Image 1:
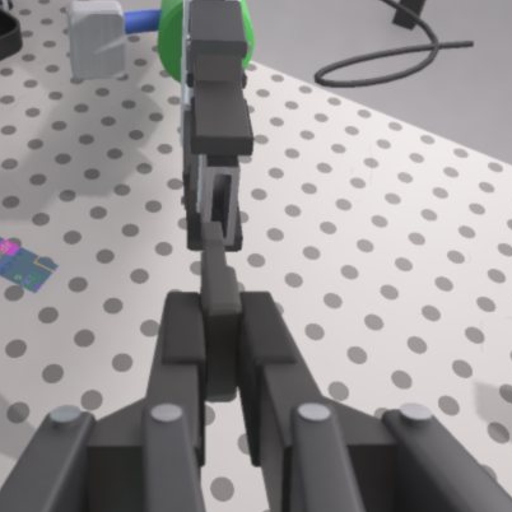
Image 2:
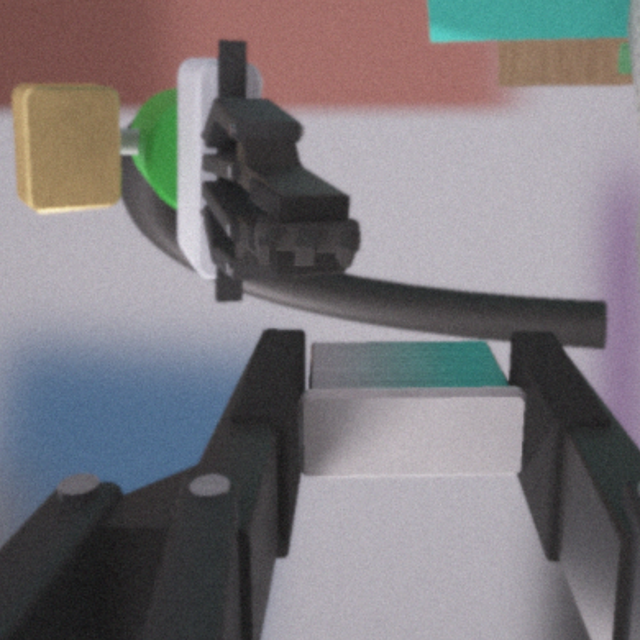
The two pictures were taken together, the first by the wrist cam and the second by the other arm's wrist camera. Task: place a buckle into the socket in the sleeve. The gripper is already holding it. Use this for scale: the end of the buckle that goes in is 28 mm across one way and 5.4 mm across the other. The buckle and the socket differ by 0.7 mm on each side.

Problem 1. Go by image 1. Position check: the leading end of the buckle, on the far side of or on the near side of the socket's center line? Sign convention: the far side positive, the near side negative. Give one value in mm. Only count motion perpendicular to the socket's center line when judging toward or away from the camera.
-21.2
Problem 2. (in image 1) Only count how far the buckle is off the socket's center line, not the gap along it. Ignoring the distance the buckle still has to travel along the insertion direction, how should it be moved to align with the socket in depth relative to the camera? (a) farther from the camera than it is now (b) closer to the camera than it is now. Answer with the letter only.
a
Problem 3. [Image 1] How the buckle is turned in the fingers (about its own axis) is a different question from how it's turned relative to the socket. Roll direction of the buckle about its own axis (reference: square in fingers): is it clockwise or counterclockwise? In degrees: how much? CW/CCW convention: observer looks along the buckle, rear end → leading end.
0°
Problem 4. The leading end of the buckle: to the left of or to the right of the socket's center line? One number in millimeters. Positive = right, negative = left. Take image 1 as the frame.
-4.8
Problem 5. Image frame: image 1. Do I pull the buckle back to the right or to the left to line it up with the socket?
right
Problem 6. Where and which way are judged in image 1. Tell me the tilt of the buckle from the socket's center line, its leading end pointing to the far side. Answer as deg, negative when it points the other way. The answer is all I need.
0
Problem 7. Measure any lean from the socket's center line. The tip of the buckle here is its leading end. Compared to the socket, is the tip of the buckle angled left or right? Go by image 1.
Left.
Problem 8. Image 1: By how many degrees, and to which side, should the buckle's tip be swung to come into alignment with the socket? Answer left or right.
2 degrees, right
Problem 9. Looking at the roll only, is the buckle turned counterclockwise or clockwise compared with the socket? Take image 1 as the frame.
counterclockwise
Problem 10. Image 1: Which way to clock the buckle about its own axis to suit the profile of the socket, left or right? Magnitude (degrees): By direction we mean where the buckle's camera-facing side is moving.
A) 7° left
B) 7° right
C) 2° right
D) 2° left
C
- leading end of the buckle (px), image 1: (210, 259)
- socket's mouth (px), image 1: (220, 207)
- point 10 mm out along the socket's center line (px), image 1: (221, 221)
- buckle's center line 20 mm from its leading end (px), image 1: (215, 306)
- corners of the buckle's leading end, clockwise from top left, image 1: (200, 222), (220, 221), (218, 293), (200, 293)
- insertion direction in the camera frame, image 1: [0.00, -0.54, 0.84]
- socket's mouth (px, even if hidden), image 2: (399, 371)
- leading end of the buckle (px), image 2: (305, 256)
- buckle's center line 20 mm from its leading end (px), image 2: (307, 241)
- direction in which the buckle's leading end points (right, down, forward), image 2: [0.04, 0.18, -0.98]
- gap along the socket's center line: 60.6 mm
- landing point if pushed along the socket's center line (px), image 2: (296, 336)
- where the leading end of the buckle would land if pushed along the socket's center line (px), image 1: (203, 160)
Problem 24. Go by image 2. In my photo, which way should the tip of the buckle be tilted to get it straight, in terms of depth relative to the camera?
Away from the camera
